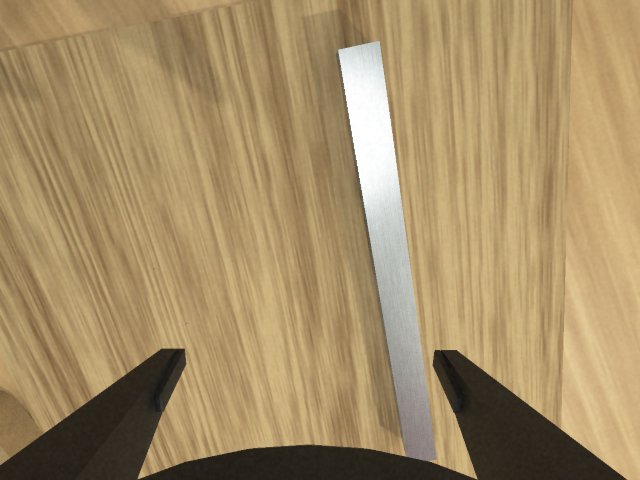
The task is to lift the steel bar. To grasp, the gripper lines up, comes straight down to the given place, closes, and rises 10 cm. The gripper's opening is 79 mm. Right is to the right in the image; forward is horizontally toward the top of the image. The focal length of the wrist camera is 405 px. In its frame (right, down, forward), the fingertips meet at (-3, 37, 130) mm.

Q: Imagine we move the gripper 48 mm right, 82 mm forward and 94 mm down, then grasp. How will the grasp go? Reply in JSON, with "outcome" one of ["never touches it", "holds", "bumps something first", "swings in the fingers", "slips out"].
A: {"outcome": "swings in the fingers"}

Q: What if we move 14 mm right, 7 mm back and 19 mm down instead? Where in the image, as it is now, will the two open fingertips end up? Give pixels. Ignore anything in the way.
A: (242, 340) and (455, 342)

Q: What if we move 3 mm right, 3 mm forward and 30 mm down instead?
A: (216, 303) and (420, 305)
